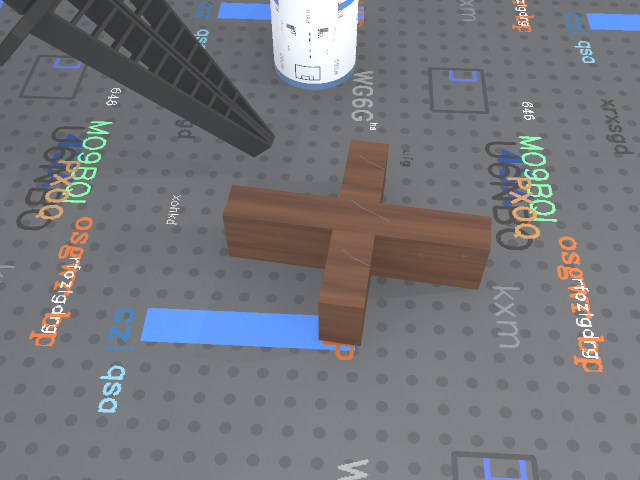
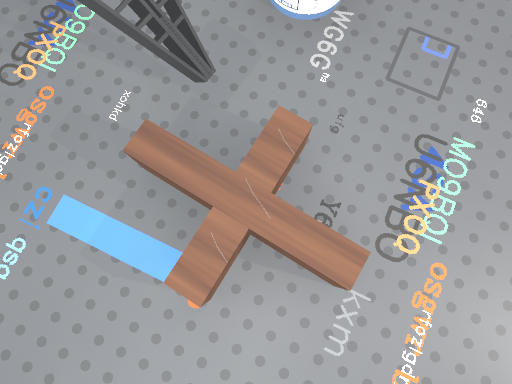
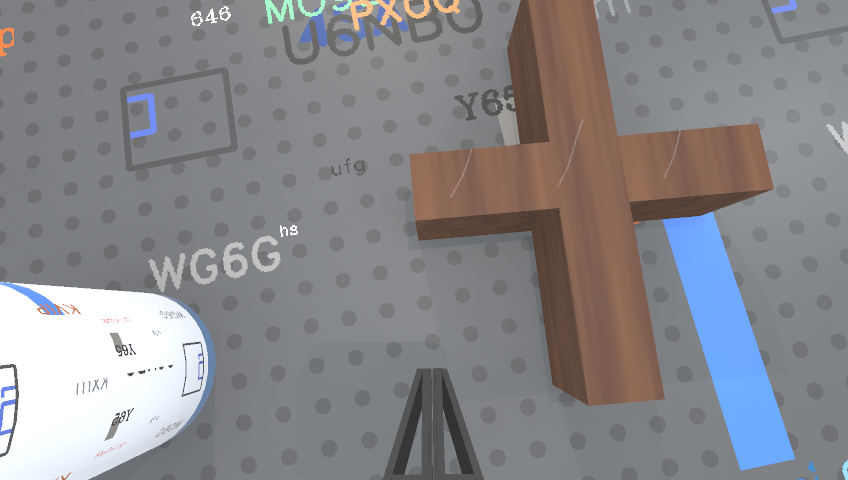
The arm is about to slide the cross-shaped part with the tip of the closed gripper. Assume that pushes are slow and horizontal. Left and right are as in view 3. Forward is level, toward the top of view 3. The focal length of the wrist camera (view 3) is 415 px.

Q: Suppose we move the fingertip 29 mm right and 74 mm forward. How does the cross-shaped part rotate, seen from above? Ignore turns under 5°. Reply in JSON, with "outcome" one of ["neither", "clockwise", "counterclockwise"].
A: {"outcome": "clockwise"}

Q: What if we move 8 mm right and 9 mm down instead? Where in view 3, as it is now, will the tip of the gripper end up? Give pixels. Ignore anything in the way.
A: [458, 379]
